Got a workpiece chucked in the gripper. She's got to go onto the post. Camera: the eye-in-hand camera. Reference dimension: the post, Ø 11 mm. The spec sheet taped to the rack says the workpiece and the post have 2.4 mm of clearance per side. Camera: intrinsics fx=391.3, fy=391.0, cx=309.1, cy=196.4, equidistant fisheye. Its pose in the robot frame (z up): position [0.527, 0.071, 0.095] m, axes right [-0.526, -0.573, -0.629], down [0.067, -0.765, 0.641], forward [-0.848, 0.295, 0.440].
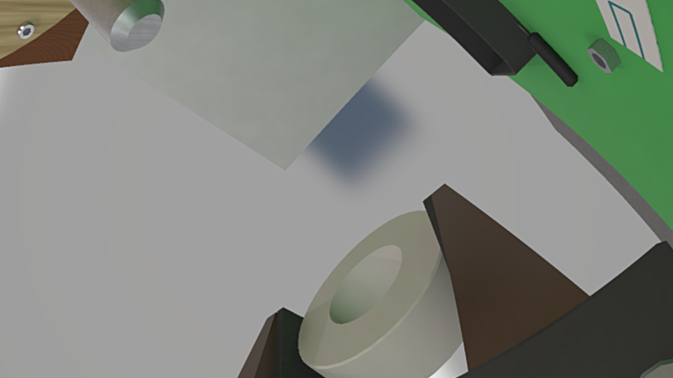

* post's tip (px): (144, 31)
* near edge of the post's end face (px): (136, 22)
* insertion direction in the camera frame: [-0.71, -0.71, 0.01]
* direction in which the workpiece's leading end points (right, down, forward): [-0.72, -0.67, -0.17]
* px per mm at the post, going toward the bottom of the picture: 6.2
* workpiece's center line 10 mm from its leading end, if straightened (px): (405, 323)
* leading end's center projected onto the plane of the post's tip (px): (144, 61)
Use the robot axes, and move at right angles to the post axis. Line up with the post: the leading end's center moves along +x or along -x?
+x
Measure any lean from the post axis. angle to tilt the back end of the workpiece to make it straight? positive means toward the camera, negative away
+11°
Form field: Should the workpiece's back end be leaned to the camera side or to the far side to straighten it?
The back end should be leaned 11° to the camera side.
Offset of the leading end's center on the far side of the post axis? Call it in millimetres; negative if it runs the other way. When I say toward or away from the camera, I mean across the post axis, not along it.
6.8
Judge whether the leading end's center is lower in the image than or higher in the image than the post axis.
lower
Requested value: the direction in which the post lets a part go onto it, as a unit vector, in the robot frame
[0.31, 0.95, 0.00]
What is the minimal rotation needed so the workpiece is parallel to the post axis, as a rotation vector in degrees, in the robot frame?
[3, -1, 11]
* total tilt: 11°
